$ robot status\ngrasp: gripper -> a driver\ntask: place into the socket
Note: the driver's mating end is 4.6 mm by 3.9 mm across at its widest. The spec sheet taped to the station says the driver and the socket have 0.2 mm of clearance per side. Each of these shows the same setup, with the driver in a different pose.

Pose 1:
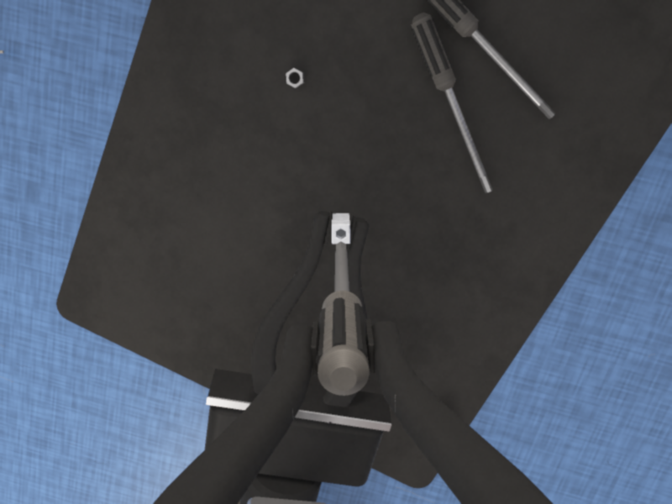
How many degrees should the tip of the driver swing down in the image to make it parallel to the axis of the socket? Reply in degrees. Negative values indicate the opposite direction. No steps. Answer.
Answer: 0

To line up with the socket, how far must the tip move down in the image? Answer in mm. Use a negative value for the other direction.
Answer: 1.3

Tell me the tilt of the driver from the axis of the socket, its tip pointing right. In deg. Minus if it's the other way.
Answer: 0

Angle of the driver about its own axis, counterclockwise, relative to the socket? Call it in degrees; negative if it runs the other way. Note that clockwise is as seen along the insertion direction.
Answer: 1
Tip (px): (341, 246)

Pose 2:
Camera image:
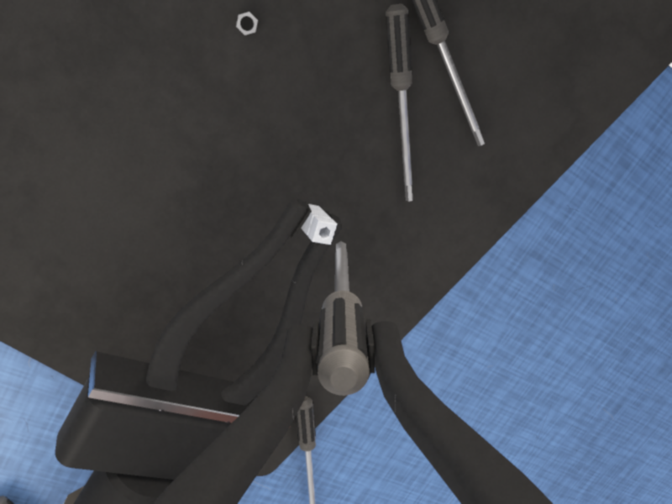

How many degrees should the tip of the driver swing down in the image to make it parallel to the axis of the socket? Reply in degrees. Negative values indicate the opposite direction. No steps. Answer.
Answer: -8

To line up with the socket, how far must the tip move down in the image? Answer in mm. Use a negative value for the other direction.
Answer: -5.6

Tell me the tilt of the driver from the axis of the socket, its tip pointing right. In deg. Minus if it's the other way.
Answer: 20

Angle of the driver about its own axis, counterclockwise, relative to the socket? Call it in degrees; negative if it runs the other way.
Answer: 19
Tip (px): (341, 246)

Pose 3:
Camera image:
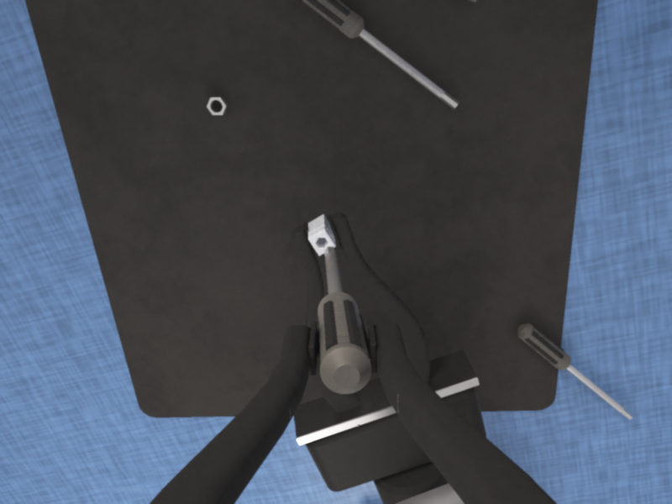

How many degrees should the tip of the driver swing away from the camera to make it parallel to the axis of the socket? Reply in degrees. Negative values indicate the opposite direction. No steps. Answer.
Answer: -5

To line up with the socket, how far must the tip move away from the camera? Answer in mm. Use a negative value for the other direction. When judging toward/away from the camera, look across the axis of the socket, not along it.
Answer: 0.0

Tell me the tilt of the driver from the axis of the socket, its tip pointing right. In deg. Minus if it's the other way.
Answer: 0

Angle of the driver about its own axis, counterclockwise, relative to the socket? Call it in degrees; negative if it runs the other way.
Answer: -5
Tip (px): (330, 251)

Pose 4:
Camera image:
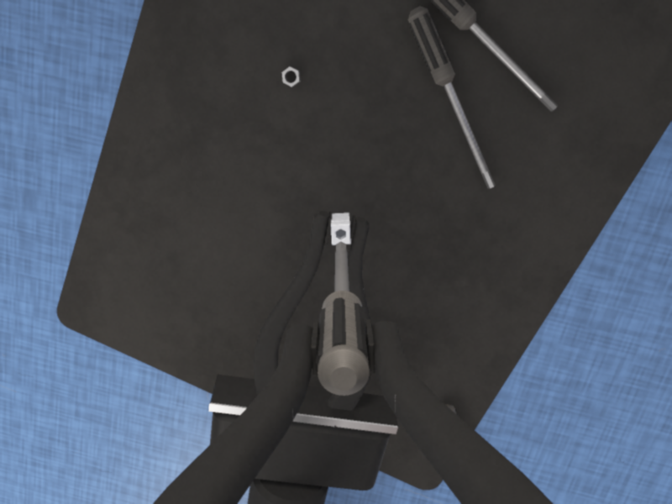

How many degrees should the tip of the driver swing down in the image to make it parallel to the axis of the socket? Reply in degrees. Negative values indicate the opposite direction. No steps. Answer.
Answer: 0

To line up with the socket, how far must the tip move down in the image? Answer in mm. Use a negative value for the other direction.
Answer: 0.0

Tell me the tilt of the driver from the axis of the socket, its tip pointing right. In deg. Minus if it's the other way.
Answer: 0

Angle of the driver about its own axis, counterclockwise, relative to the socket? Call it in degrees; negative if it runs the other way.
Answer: 0
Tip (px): (341, 246)

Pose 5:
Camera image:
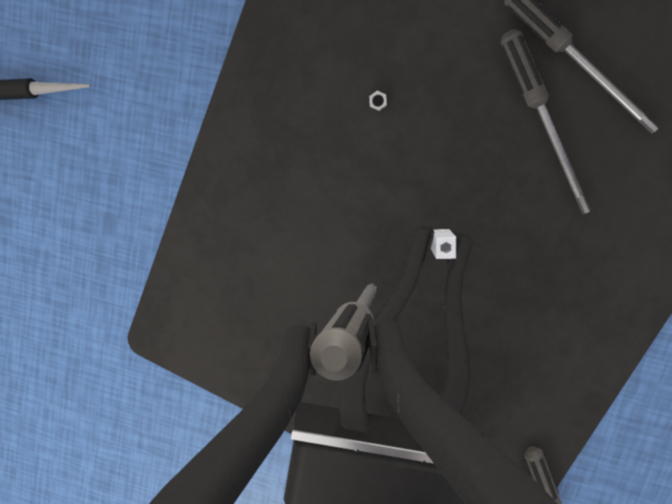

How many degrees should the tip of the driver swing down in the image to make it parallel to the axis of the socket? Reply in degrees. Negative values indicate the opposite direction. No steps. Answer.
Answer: -6

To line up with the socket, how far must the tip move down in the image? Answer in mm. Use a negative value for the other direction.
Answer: -15.3

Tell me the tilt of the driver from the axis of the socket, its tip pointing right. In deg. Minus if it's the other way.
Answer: 4

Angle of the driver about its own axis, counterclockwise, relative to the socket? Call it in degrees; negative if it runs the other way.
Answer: -12
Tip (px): (371, 289)

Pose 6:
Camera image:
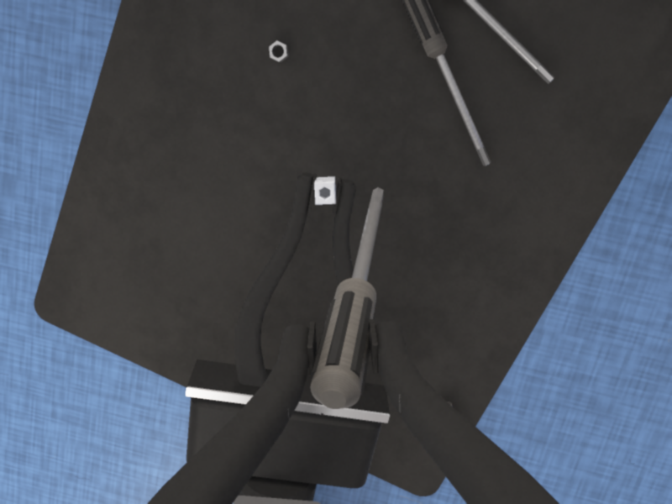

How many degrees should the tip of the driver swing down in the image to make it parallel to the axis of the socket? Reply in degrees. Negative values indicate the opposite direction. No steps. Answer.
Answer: 19

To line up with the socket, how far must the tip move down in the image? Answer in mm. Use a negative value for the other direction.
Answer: 1.8

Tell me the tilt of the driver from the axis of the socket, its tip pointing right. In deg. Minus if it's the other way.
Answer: 9

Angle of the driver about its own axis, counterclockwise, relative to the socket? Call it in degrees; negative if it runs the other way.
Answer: 0
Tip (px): (378, 192)

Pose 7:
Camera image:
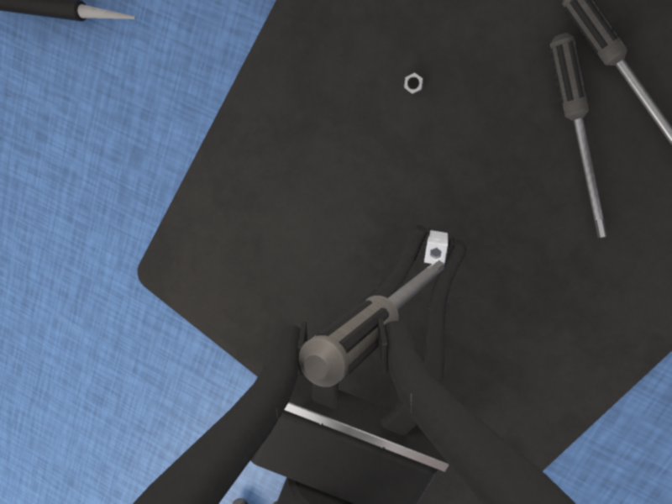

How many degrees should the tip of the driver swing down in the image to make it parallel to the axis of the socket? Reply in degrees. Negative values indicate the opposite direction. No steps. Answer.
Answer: -2

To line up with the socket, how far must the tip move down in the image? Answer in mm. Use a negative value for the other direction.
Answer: -1.5

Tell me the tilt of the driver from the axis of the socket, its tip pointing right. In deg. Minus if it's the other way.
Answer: 14

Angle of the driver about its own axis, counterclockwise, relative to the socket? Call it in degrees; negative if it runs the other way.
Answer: 10
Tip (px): (439, 265)

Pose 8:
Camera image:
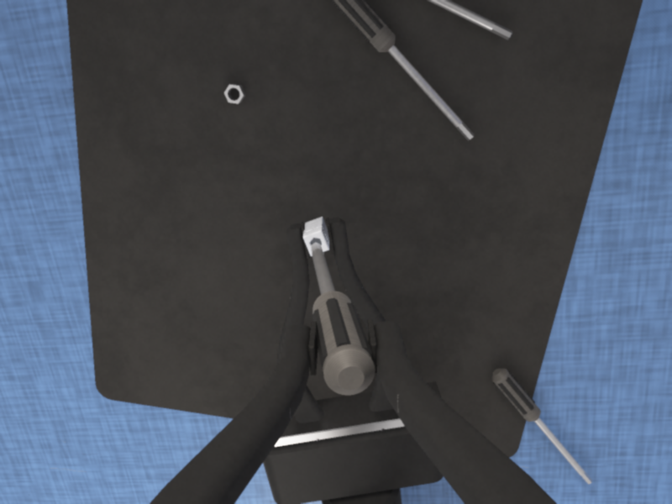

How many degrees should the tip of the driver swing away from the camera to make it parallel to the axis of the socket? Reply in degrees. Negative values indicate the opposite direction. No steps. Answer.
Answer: -2

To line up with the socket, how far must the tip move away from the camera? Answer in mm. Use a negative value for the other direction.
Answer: 0.1

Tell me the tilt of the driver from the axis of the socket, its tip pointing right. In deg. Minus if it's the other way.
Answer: -5

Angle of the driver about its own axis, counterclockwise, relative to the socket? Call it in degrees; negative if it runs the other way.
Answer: -18
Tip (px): (315, 247)
